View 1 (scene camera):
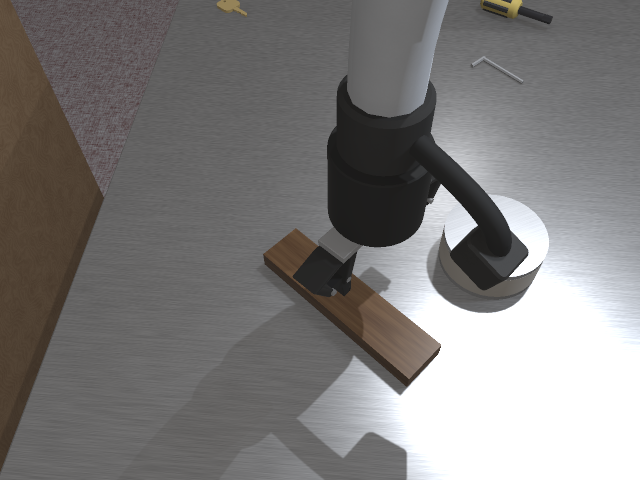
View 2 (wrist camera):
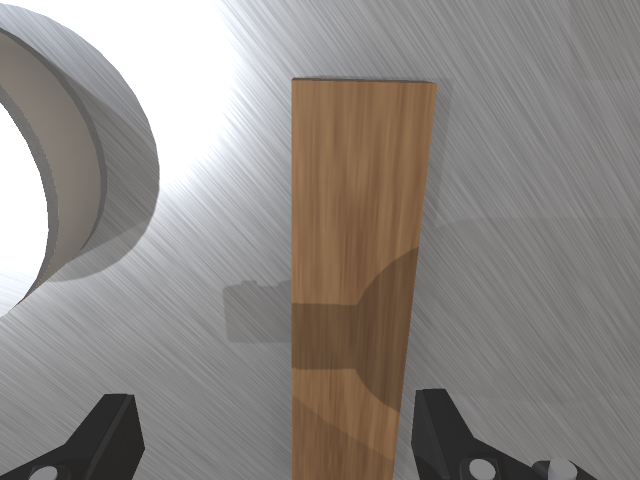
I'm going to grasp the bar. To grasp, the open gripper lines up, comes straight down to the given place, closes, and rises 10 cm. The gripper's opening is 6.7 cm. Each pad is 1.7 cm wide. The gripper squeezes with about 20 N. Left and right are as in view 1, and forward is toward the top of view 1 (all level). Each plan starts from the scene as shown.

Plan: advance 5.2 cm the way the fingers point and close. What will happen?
A finger hits the bar on the way in.

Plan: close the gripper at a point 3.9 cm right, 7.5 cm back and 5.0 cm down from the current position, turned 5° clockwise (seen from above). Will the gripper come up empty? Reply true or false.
false

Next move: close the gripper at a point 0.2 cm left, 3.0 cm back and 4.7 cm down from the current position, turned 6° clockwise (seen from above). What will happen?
It's held firmly, and lifts cleanly.

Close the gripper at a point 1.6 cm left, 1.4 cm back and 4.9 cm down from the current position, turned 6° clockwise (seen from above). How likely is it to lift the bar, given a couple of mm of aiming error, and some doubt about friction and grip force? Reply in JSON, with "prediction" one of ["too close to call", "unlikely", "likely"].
{"prediction": "likely"}

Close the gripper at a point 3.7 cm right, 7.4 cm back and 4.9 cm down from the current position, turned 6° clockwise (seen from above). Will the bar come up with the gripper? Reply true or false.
true

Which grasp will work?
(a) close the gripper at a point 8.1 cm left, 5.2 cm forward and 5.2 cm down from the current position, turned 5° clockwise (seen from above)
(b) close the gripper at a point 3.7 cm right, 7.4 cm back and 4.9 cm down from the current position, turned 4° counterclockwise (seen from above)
(b)

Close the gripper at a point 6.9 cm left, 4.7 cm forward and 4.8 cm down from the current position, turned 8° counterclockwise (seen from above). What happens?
It's held firmly, and lifts cleanly.

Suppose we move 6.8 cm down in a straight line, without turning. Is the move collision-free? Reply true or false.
false

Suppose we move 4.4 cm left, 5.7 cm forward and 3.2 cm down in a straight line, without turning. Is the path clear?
Yes

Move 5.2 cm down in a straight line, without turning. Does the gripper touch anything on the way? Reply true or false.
true
